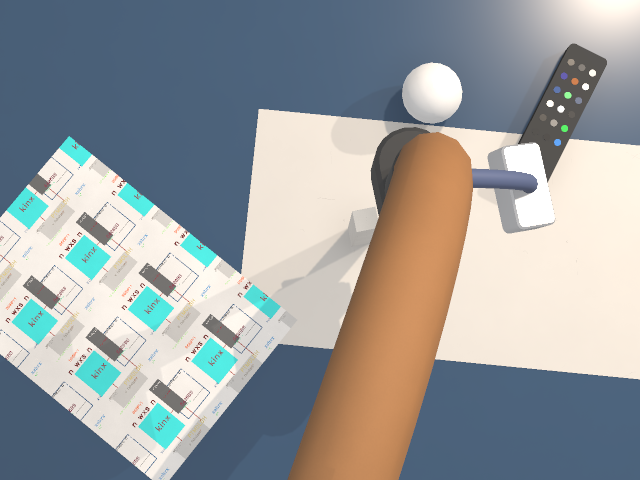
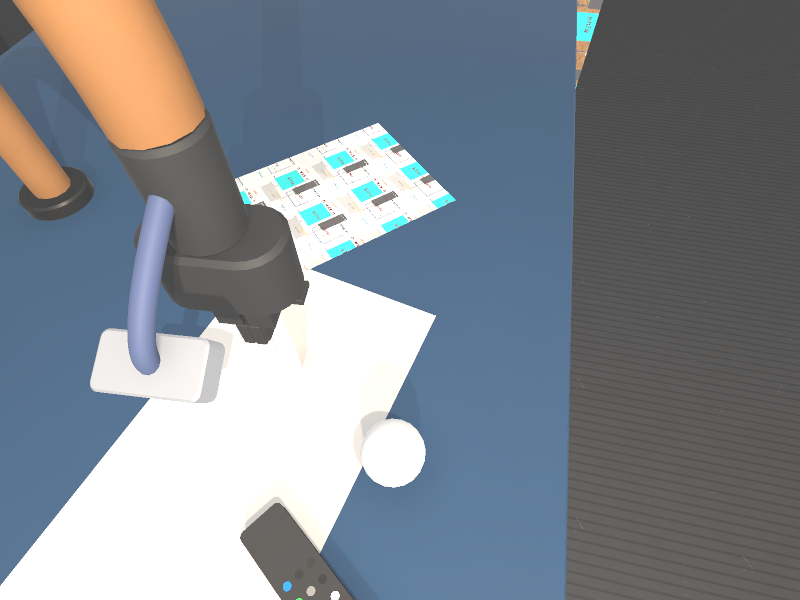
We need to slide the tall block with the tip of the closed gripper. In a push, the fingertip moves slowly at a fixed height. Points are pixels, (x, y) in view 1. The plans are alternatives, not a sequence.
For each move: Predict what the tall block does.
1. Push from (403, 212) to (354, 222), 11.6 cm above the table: It starts to tip over.
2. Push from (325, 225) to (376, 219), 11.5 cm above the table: It starts to tip over.
